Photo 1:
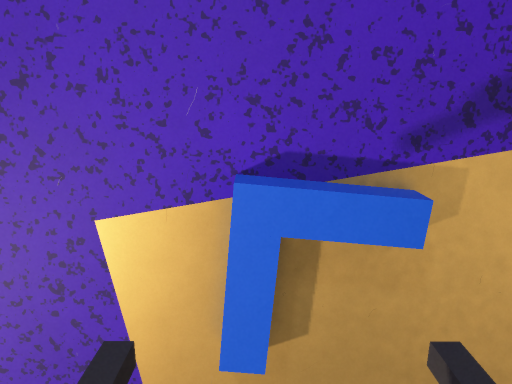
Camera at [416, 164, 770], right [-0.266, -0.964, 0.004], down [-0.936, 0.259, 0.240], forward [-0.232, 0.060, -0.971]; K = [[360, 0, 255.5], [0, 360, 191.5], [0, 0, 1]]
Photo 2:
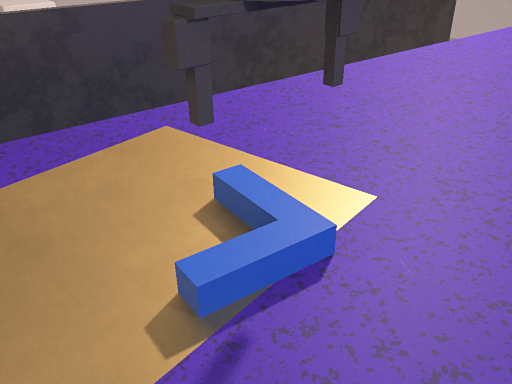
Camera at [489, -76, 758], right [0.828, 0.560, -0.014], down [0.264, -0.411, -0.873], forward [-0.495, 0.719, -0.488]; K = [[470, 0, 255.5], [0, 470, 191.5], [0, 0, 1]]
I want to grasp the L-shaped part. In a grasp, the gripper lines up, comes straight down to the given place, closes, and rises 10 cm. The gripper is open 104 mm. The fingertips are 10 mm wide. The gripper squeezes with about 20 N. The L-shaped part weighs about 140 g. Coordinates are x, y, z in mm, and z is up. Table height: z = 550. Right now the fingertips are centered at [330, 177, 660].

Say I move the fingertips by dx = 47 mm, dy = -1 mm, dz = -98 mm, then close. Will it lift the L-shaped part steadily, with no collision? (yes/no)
no
